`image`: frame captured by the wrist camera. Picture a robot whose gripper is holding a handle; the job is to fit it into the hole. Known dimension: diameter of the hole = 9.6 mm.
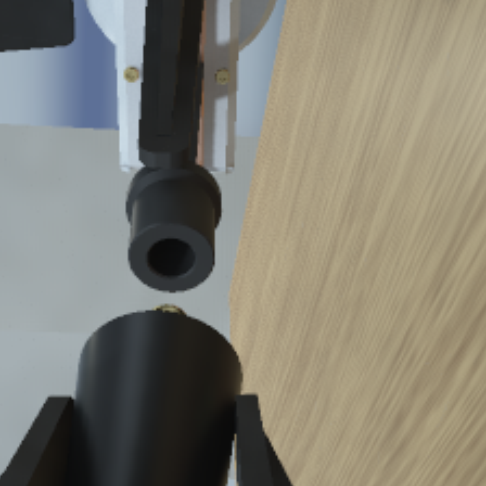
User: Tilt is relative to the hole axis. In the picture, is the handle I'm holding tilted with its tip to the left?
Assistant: No
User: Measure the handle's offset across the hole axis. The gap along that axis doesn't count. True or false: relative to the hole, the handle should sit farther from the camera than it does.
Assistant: True
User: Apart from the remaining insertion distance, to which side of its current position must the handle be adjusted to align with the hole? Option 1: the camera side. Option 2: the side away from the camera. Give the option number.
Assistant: 2
